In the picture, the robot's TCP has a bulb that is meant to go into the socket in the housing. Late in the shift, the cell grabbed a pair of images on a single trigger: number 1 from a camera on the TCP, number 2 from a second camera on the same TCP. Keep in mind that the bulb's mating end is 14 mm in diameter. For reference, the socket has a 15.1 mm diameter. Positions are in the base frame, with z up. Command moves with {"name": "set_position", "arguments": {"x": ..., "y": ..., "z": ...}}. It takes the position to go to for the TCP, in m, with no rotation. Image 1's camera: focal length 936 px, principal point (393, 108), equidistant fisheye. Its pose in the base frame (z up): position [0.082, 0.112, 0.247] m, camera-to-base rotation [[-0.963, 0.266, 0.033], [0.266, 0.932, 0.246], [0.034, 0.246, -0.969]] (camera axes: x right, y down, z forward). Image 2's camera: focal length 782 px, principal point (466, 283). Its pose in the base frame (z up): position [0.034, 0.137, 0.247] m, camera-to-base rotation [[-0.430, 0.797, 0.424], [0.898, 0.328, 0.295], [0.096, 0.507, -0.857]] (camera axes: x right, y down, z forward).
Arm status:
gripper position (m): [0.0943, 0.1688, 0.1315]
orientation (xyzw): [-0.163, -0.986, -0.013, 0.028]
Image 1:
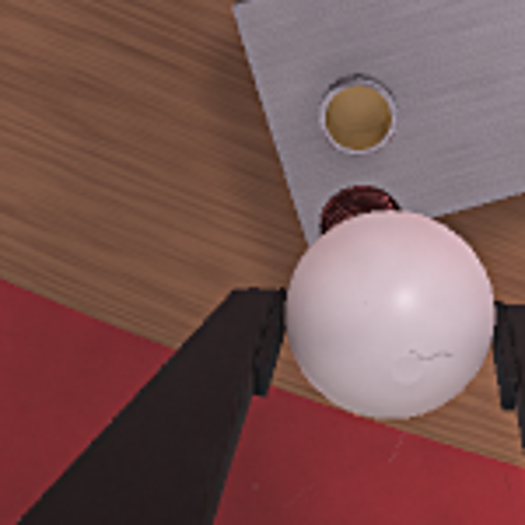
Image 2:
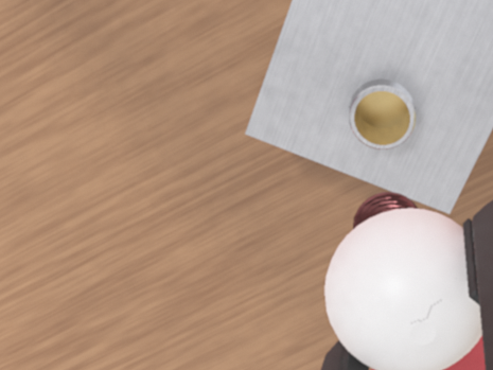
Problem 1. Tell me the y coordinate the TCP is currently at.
0.1688
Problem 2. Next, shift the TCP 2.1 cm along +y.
{"name": "set_position", "arguments": {"x": 0.0943, "y": 0.1898, "z": 0.1315}}
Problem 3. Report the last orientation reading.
[-0.163, -0.986, -0.013, 0.028]
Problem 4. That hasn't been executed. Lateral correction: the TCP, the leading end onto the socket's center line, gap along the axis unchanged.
{"name": "set_position", "arguments": {"x": 0.0946, "y": 0.1681, "z": 0.1315}}
